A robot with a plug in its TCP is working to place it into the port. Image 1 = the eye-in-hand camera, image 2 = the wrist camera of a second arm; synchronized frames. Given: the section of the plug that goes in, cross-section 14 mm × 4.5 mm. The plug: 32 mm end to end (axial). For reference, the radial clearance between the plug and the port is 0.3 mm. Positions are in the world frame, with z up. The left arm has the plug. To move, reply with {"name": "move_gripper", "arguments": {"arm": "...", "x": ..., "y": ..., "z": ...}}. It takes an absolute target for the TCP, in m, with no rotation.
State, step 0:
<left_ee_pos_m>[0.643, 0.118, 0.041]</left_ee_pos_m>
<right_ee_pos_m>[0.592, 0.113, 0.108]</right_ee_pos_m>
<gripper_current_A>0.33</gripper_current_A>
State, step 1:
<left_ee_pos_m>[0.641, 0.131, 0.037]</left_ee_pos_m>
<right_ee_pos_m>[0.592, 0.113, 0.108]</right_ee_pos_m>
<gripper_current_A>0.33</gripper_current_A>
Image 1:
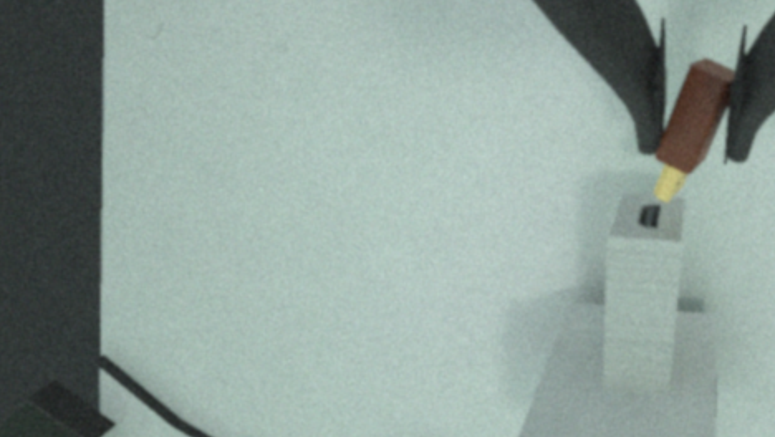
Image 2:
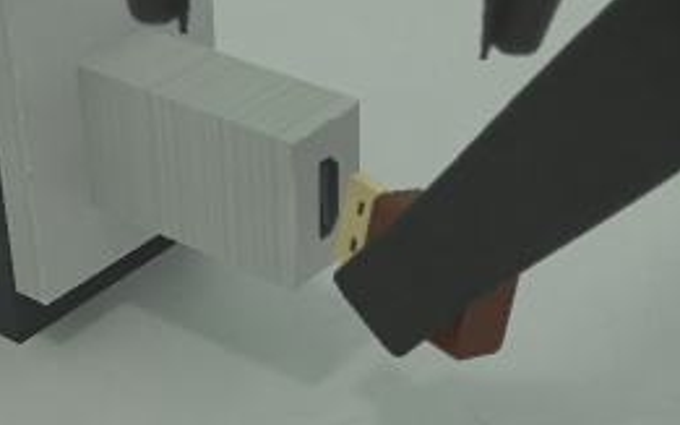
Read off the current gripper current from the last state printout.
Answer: 0.33 A
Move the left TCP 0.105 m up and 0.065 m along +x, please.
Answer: {"name": "move_gripper", "arguments": {"arm": "left", "x": 0.706, "y": 0.131, "z": 0.142}}
